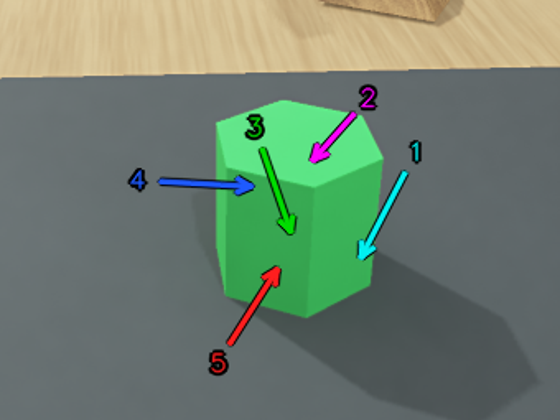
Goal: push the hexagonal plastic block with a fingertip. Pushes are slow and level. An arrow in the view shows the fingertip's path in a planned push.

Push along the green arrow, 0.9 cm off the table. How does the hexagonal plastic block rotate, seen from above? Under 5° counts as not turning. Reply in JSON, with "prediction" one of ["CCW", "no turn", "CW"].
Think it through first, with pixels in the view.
The push goes from (262, 149) to (290, 231).
In the view, it goes mostly down.
The center of mass is at (294, 205). Projected to the push's height, it's at (292, 241).
The push's line passes through the center of mass.
Pushing down, through the center of mass, slides it with almost no turn.
Answer: {"prediction": "no turn"}
